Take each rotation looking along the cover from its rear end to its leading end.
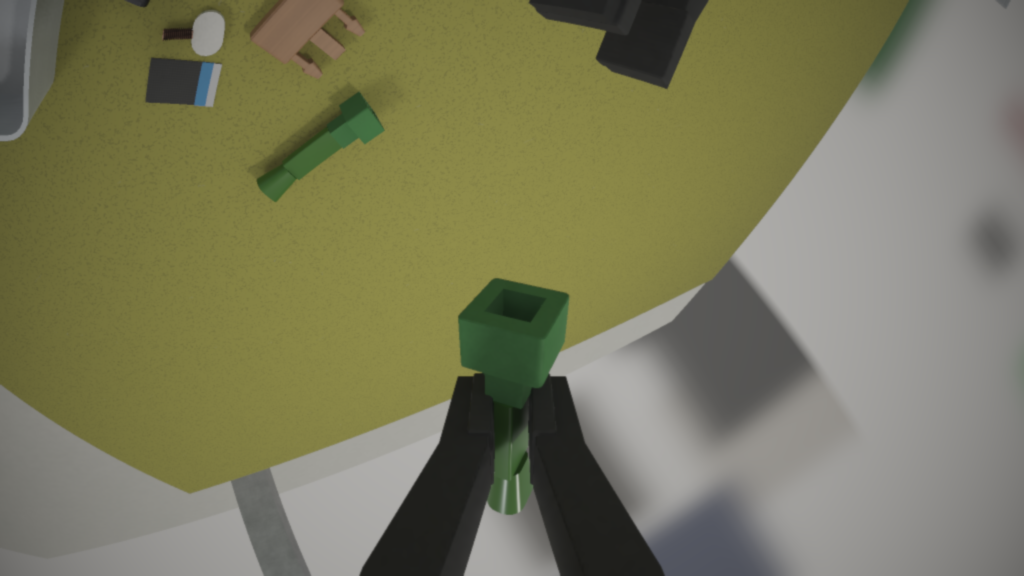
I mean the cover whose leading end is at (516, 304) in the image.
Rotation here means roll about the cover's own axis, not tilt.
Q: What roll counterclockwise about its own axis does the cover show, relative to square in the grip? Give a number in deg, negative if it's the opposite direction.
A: 22.1
